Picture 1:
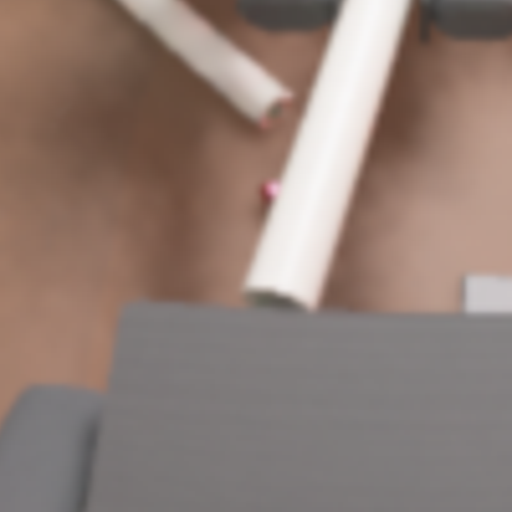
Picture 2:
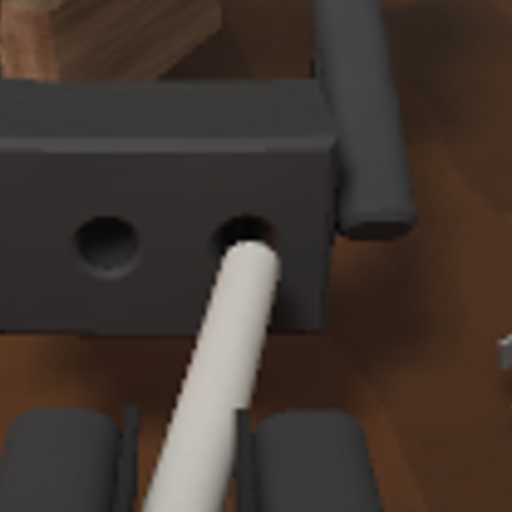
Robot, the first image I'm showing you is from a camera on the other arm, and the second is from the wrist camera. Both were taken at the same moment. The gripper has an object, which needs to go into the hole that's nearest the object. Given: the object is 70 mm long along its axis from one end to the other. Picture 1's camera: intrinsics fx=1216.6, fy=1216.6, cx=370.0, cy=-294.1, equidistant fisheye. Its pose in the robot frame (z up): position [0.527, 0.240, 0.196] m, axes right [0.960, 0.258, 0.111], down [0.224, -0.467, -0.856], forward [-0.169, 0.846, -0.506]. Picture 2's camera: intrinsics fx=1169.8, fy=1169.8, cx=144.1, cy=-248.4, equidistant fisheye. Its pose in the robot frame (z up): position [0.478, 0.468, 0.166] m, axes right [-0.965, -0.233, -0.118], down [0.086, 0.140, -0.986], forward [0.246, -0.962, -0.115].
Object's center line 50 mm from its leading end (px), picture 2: (196, 466)
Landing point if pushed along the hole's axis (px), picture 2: (246, 238)
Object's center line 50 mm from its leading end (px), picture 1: (373, 13)
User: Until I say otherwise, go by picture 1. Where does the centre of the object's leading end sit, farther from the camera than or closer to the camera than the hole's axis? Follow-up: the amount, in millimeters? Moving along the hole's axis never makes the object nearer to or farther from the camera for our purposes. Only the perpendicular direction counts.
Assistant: Closer, 1.4 mm
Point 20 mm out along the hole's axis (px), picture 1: (284, 237)
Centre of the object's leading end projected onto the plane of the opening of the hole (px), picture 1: (271, 371)
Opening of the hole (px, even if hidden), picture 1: (272, 377)
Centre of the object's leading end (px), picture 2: (250, 266)
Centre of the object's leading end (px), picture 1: (277, 305)
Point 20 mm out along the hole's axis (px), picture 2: (256, 310)
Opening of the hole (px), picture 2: (245, 246)
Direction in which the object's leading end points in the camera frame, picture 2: [0.20, -0.08, 0.98]
